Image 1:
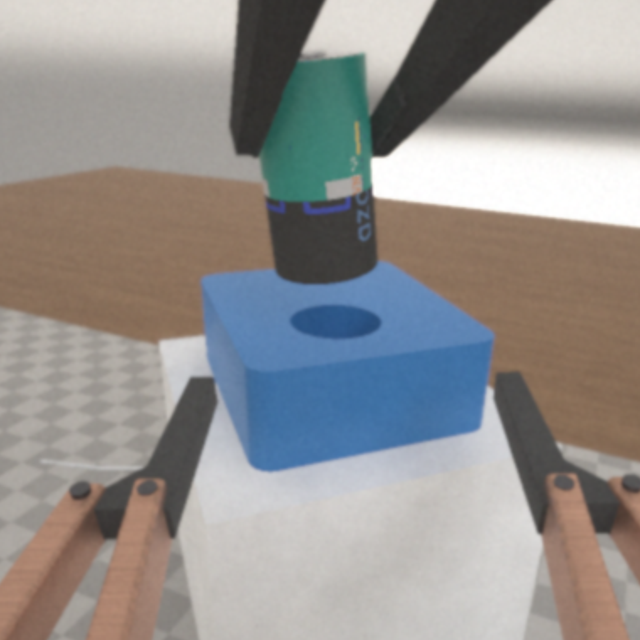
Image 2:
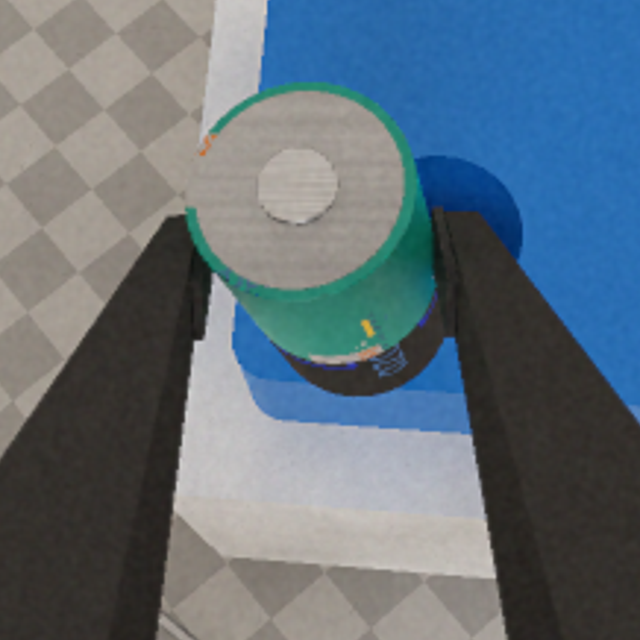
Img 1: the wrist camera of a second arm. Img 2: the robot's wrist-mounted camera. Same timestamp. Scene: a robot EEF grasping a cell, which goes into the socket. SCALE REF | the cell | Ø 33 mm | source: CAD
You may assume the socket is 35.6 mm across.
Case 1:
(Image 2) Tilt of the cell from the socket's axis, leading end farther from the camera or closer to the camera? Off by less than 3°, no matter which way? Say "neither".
neither
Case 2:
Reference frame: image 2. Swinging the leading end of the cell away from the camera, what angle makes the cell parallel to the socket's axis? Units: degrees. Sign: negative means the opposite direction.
-1
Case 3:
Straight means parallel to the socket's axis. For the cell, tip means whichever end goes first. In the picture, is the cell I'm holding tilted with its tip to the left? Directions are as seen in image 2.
No
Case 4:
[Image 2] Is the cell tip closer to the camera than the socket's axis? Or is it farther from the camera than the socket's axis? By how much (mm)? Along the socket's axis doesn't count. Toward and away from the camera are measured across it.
28 mm closer
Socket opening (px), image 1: [335, 320]
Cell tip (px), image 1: [326, 265]
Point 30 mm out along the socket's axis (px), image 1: [337, 245]
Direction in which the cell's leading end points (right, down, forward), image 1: [0.08, 0.88, 0.46]
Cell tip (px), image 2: [360, 309]
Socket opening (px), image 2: [438, 232]
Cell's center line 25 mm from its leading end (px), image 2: [339, 267]
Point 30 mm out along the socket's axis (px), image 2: [444, 176]
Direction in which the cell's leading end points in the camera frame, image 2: [0.20, 0.30, 0.93]
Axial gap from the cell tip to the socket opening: 32 mm
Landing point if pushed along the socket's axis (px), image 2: [363, 355]
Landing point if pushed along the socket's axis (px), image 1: [325, 355]
